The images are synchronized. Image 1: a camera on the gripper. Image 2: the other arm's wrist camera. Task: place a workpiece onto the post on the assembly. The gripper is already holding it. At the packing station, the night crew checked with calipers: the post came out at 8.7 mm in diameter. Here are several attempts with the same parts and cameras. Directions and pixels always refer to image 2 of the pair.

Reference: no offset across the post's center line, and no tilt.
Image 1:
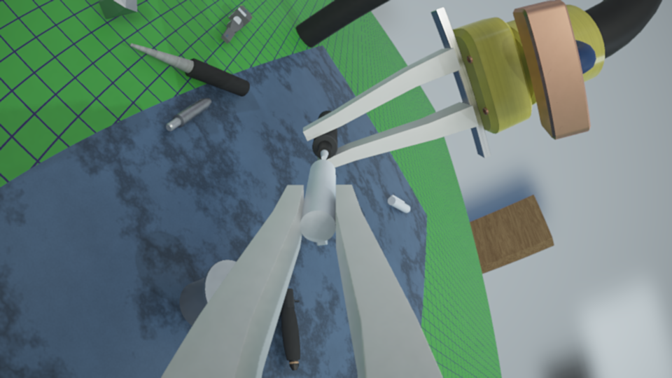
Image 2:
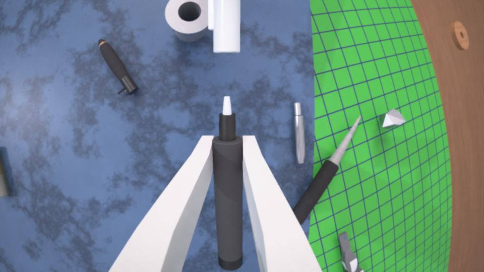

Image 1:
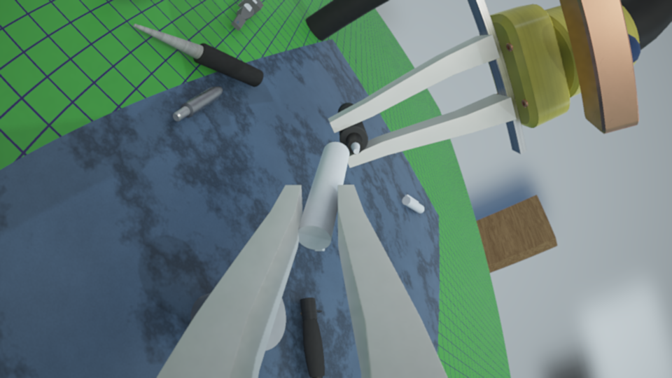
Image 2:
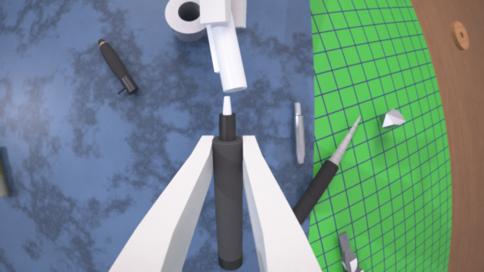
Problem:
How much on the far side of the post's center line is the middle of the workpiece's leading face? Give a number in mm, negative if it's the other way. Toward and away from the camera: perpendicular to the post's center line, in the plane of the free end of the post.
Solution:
8.6
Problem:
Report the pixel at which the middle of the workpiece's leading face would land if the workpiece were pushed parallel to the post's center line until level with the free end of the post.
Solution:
x=235, y=94
